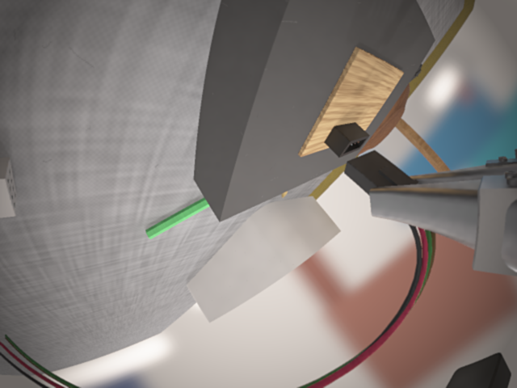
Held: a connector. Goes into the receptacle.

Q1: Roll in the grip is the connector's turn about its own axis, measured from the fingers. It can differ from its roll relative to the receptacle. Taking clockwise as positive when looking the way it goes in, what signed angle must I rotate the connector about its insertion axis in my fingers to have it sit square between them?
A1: 12°

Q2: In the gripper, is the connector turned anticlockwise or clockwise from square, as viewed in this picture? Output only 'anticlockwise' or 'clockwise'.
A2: anticlockwise

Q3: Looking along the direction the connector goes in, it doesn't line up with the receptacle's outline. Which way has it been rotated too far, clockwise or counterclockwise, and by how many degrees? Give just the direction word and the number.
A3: counterclockwise 12

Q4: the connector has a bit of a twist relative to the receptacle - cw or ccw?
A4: ccw

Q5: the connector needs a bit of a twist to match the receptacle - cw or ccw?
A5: cw

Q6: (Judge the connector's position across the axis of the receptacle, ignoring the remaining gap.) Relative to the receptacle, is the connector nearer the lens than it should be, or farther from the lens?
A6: Nearer

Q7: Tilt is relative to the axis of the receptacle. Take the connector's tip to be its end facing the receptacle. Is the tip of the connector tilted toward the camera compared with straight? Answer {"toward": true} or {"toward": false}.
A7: {"toward": false}

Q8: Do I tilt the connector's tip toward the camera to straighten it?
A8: Yes.

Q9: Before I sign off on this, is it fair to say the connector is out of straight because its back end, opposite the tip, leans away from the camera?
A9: No

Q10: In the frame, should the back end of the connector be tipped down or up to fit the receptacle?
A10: down

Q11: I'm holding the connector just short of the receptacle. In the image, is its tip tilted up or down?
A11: Down

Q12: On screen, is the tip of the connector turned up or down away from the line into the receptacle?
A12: down
